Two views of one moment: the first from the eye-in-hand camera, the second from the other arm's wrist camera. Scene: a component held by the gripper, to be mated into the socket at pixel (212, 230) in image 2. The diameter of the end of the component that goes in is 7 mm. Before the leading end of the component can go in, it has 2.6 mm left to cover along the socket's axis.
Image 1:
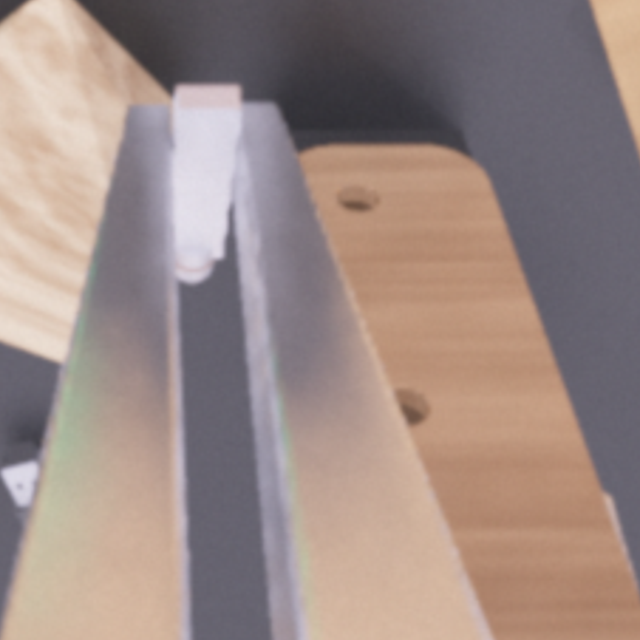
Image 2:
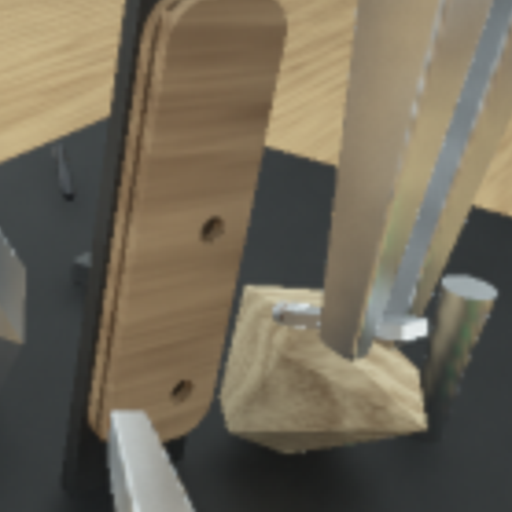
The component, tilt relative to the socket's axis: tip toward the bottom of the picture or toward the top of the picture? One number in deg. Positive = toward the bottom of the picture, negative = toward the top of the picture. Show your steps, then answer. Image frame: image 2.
Tip at (281, 312)
30 mm back along its center line: (363, 323)
If it were straight, that would be at (361, 363)
The difference has a component of 35.5 px toward the top of the picture
At about 3.88 px/mm, that's 35.5 / 3.88 = 9.1 mm
Its rear end leans asin(9.1 / 30) = 18° that way, so its tip points toward the bottom of the picture
So: 18
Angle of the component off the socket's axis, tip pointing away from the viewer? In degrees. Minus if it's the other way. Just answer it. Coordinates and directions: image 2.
13
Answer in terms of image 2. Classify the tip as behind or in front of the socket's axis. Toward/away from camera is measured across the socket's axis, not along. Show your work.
Image 2: tip at (281, 312), socket at (212, 230)
Image 1: tip at (191, 262), socket at (403, 406)
Let g be the gap along the axis, d the offset away from image 2's camera, and s the offset downward in image 2
s ≈ 9.0 mm
In image 2 it looks 28.6 mm out along the axis: 0.76 g + 0.65 d - 0.01 s = 28.6
In image 1 it looks -36.3 mm across the axis (right is positive): -0.95 d + 0.3 s = -36.3
Solving: g = 2.6 mm, d = 41.1 mm
So: Behind
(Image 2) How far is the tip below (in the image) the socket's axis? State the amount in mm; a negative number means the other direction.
9.0
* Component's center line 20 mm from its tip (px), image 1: (198, 199)
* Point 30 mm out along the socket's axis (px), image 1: (423, 243)
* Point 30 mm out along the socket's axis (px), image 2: (294, 279)
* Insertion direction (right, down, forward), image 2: [-0.55, -0.45, 0.71]
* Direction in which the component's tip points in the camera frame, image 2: [-0.52, -0.09, 0.85]
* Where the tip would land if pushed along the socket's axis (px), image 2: (274, 308)
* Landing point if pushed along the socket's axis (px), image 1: (191, 275)
